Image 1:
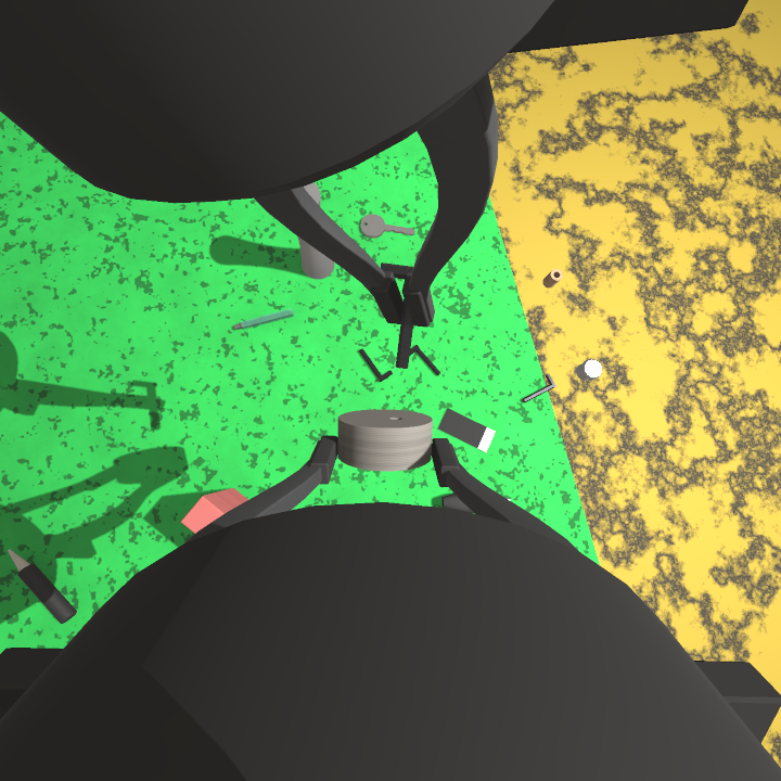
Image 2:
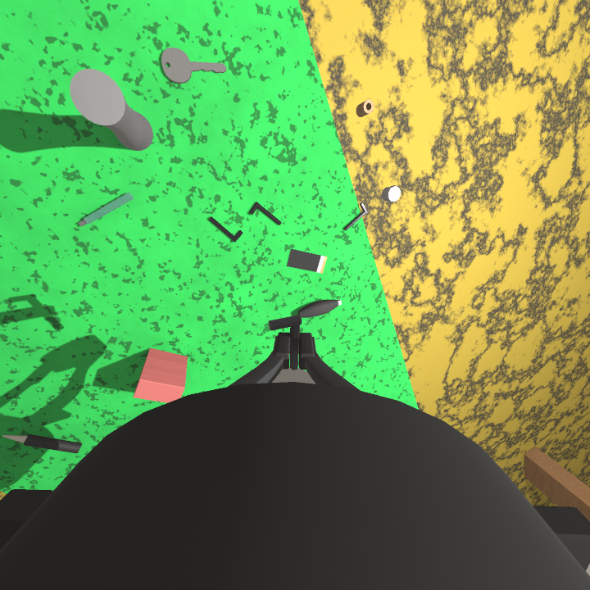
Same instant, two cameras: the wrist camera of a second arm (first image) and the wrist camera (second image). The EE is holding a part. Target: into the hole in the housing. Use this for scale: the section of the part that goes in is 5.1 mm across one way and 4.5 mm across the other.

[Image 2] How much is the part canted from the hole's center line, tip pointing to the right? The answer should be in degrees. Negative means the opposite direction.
-6
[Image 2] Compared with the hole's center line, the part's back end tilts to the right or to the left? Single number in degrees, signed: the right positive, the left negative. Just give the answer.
6
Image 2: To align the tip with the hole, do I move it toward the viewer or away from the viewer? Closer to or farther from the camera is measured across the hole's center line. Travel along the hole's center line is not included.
Toward
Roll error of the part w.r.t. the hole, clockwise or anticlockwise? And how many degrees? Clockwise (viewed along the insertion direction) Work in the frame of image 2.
Unclear from this view: somewhere between 6° clockwise and 26° anticlockwise. I'd look again from closer, or from another side.
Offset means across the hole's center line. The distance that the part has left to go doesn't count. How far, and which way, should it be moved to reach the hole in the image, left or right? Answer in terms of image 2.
0.9 mm left
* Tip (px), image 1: [401, 368]
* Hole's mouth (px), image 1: [396, 418]
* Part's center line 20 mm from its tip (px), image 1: [407, 318]
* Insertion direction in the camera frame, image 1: [-0.02, 0.99, 0.15]
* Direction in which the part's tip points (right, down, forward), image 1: [-0.12, 0.98, 0.15]
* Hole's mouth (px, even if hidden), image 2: [296, 393]
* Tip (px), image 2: [294, 367]
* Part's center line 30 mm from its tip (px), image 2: [295, 330]
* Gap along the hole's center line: 20.1 mm
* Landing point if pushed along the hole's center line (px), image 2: [296, 385]
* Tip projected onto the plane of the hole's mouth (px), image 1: [400, 416]
